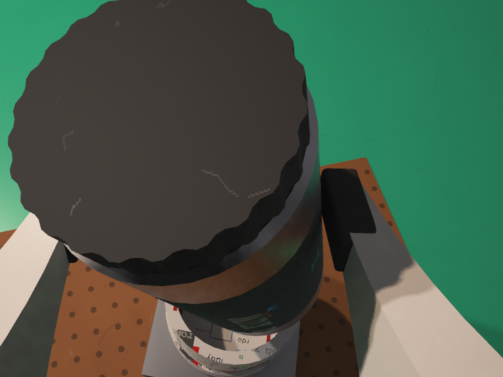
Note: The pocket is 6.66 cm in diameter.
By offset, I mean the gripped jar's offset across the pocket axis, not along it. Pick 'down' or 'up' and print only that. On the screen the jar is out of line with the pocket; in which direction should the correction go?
up
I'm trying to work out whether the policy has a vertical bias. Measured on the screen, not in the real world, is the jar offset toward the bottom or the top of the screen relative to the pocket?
Bottom
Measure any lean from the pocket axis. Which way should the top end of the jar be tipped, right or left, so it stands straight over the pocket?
It should be tipped right.
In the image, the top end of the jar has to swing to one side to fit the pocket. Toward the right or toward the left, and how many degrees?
Toward the right, 14°
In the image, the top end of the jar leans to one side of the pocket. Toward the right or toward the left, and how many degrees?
Toward the left, 14°
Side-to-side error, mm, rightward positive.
7 mm
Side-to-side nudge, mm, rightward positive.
-7 mm
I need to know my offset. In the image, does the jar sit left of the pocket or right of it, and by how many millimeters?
Right of it, 7 mm
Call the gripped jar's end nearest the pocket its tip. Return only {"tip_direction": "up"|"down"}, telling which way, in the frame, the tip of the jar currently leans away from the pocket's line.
{"tip_direction": "up"}
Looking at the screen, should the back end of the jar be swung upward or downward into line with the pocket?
upward
